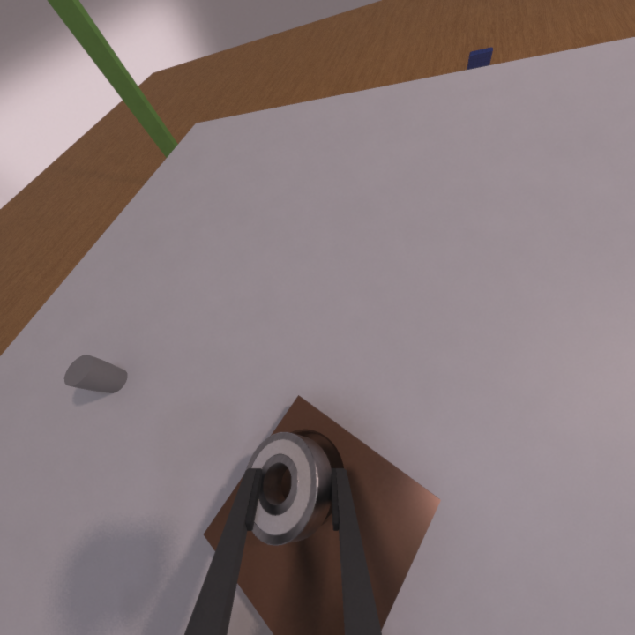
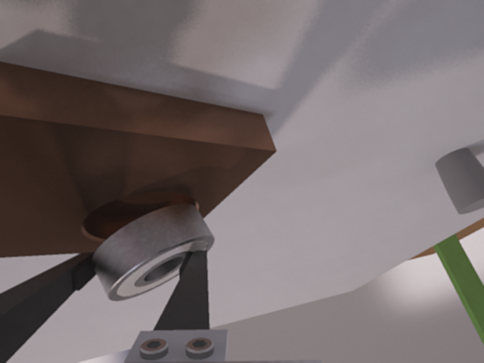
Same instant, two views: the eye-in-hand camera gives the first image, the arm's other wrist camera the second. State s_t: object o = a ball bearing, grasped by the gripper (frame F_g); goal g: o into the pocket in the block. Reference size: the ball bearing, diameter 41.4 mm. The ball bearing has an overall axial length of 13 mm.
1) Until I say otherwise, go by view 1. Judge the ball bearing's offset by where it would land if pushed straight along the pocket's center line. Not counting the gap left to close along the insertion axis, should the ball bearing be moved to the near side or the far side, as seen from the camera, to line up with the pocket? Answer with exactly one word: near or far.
near
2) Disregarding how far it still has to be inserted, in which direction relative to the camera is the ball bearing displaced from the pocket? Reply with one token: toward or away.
away
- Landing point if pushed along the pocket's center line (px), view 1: (300, 482)
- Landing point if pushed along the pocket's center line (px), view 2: (143, 216)
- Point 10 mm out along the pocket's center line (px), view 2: (147, 244)
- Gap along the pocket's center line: 9 mm
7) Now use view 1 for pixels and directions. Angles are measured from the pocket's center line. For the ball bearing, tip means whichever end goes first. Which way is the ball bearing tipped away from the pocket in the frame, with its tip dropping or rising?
dropping
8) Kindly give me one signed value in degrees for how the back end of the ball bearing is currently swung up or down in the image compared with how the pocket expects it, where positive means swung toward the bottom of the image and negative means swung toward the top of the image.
-6°
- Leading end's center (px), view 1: (294, 483)
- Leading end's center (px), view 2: (147, 237)
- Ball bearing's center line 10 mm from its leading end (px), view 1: (281, 483)
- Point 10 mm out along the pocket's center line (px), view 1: (295, 476)
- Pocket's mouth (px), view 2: (142, 219)
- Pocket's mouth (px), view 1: (302, 475)
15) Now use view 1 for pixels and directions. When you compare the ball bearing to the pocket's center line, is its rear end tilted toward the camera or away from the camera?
Away
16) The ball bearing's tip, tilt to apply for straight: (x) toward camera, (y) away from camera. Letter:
y
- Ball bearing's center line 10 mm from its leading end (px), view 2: (160, 261)
